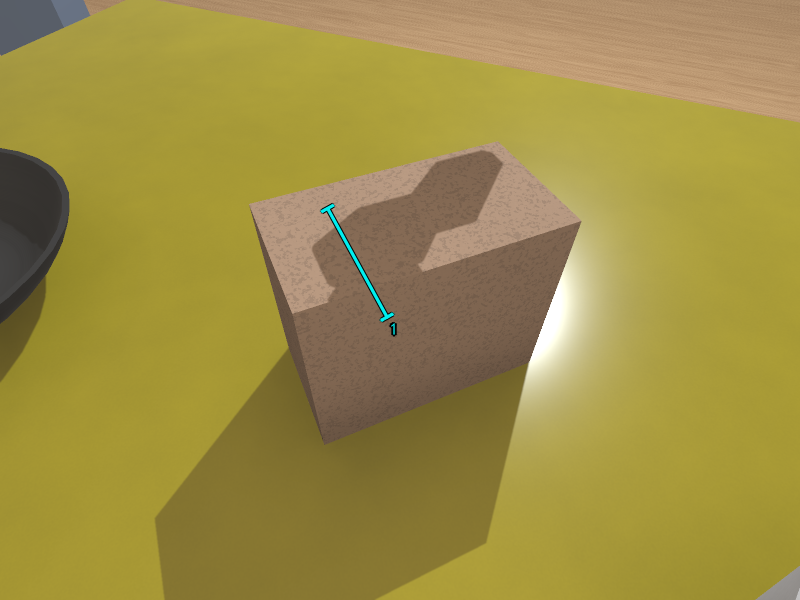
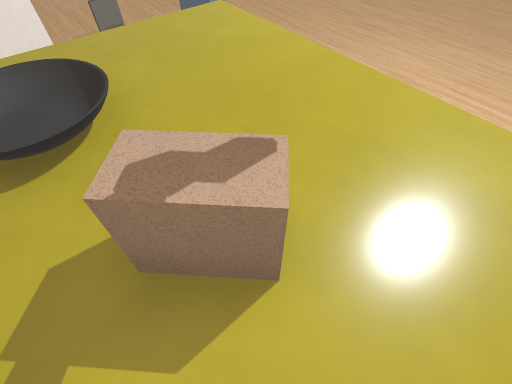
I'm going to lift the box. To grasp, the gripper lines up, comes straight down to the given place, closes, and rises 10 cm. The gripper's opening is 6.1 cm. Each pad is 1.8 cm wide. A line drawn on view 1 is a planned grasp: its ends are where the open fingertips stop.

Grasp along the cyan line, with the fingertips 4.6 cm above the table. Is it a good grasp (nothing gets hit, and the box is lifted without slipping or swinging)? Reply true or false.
false
